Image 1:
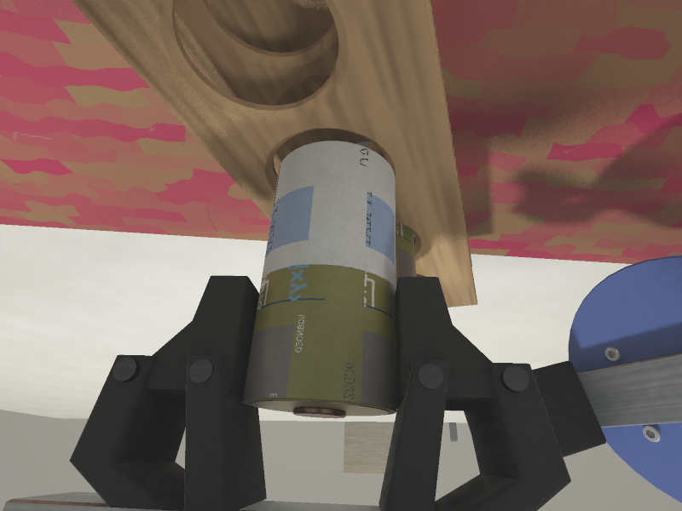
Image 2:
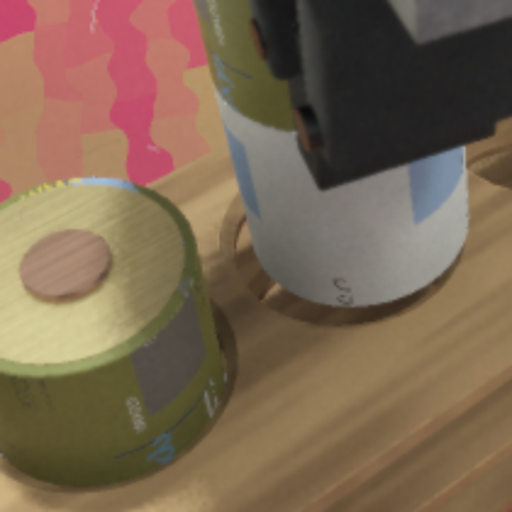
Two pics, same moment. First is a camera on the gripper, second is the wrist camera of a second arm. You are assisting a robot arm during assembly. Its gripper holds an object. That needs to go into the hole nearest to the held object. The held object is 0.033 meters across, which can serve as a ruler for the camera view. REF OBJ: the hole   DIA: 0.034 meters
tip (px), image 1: (336, 180)
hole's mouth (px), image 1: (330, 177)
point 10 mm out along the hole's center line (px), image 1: (328, 205)
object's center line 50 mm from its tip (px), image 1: (323, 358)
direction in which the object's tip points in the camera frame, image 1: [0.05, -0.90, 0.44]
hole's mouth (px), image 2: (342, 230)
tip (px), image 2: (360, 222)
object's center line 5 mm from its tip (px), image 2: (356, 200)
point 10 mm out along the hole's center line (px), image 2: (338, 185)
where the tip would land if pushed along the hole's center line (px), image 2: (361, 236)
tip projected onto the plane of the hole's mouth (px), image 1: (337, 172)
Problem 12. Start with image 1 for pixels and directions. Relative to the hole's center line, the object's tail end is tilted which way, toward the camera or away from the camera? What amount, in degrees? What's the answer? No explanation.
away, 3°
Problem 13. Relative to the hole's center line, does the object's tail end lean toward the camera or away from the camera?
away
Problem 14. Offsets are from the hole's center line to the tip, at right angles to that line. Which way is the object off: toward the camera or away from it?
Toward the camera, 2 mm.
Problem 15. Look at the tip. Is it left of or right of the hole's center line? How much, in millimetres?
right, 2 mm
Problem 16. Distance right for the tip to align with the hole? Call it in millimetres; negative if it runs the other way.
-2
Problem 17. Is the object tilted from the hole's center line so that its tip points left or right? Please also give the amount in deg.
right, 1°
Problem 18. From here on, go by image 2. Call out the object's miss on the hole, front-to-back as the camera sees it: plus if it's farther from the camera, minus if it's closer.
-1 mm
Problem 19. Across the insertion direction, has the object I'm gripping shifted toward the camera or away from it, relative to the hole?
It has shifted toward the camera.
